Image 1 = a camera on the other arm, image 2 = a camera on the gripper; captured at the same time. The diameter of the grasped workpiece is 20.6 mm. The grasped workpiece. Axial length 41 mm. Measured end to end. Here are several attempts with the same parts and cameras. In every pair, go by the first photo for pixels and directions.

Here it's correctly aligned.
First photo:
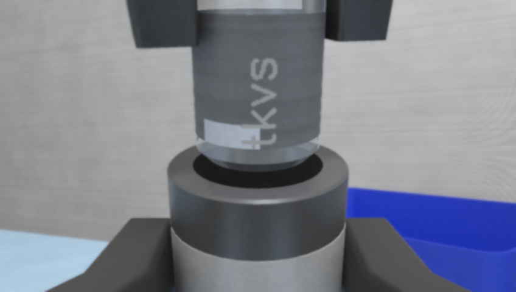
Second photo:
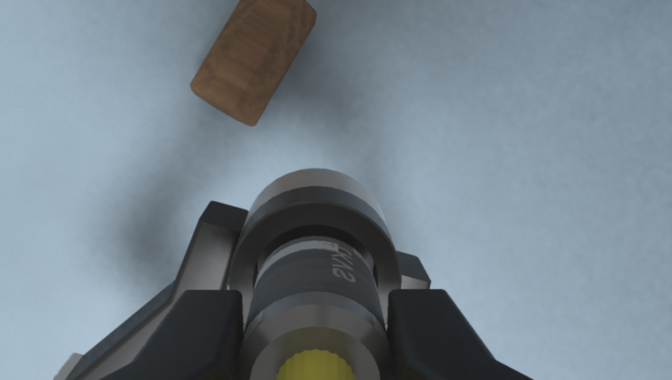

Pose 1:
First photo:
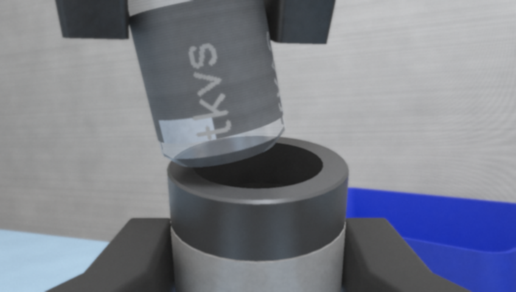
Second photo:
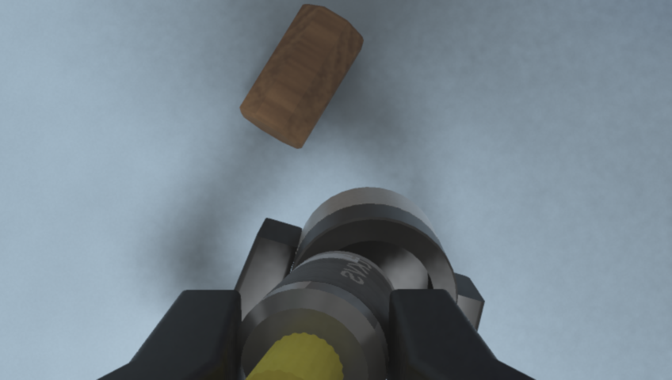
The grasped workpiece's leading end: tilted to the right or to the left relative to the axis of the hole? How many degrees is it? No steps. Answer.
right, 10 deg
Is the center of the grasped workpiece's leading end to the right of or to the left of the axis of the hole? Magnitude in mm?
left, 5.3 mm
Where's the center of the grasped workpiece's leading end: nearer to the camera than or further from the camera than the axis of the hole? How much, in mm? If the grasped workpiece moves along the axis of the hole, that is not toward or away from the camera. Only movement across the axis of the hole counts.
nearer, 1.6 mm
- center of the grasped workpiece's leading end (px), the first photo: [226, 150]
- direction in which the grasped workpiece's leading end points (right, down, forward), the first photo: [0.19, 0.95, 0.24]

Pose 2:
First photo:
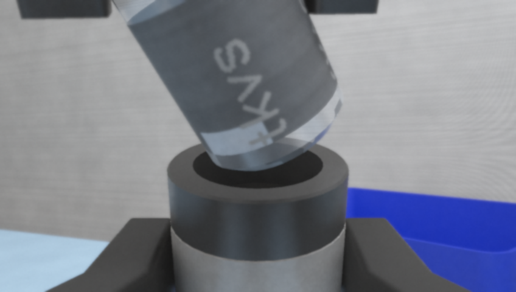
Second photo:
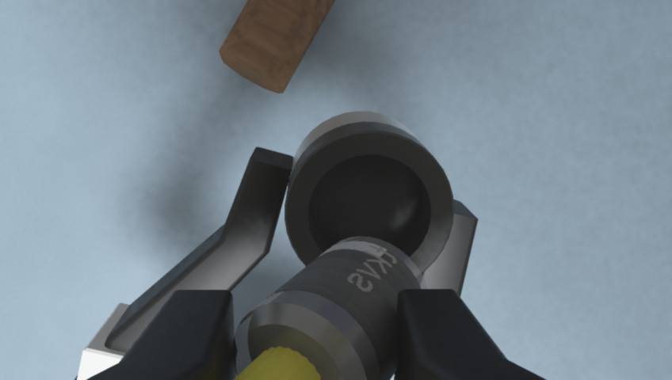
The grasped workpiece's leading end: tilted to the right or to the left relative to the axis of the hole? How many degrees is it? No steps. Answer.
right, 26 deg
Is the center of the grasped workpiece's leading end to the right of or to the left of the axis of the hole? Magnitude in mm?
right, 3.5 mm
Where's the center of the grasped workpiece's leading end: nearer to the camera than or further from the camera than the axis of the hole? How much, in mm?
nearer, 10.0 mm
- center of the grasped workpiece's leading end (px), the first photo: [280, 133]
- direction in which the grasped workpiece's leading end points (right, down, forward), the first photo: [0.44, 0.78, 0.44]

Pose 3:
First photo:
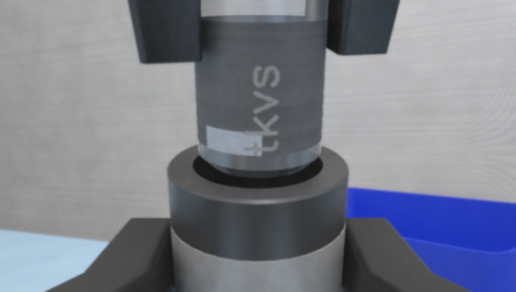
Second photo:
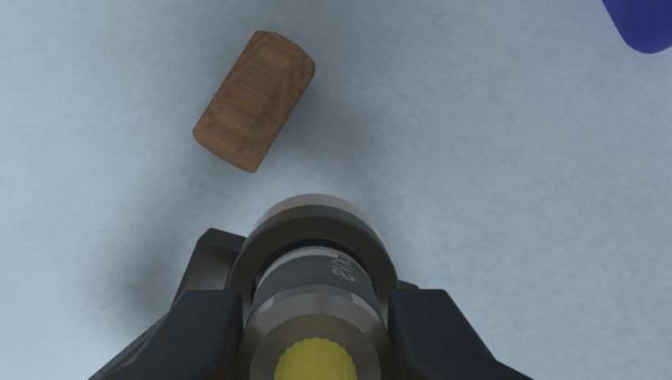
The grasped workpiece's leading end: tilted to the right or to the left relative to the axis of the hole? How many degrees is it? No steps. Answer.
0 deg
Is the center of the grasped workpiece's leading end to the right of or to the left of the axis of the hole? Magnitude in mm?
right, 0.3 mm
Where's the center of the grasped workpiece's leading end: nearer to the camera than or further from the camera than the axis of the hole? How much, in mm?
further, 0.1 mm
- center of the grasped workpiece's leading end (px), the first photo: [259, 159]
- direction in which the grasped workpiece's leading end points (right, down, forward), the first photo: [0.00, 0.95, 0.32]

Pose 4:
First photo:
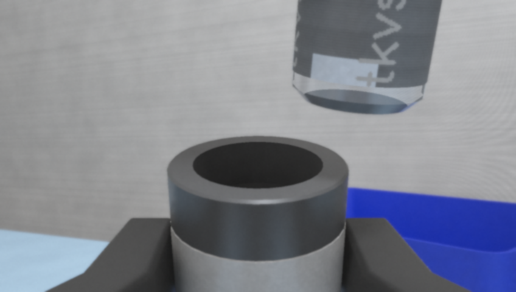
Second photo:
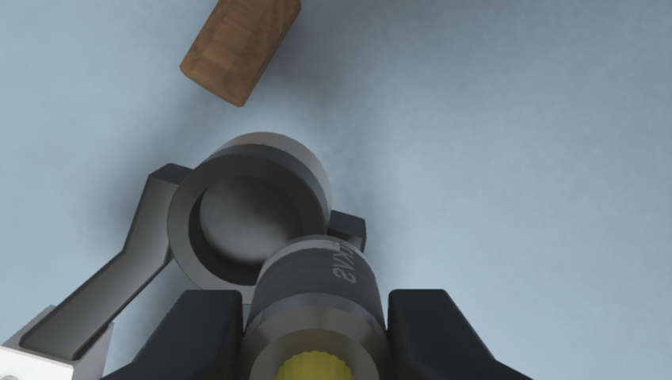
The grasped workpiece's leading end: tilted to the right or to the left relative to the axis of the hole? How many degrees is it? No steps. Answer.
left, 3 deg
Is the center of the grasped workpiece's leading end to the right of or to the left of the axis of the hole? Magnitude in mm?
right, 15.5 mm
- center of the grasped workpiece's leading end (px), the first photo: [354, 100]
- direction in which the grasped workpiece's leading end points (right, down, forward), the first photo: [-0.06, 0.94, 0.33]

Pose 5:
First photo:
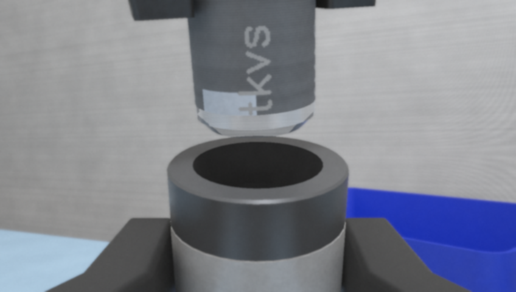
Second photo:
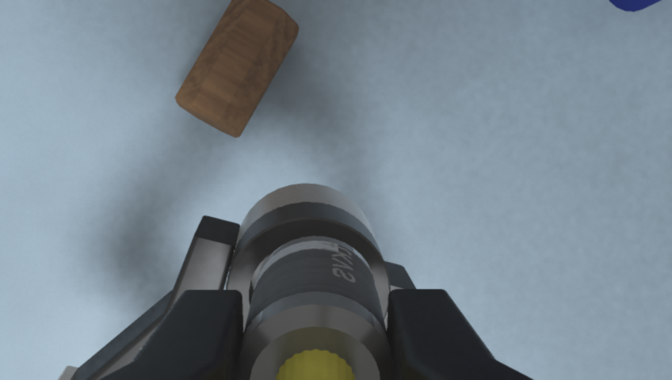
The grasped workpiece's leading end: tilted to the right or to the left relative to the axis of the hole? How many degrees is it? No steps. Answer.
right, 2 deg
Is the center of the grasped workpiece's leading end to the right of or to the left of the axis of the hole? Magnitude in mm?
left, 0.3 mm
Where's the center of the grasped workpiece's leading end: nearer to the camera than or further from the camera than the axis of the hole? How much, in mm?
further, 4.4 mm
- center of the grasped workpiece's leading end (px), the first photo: [256, 123]
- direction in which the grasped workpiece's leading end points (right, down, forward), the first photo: [0.04, 0.94, 0.34]
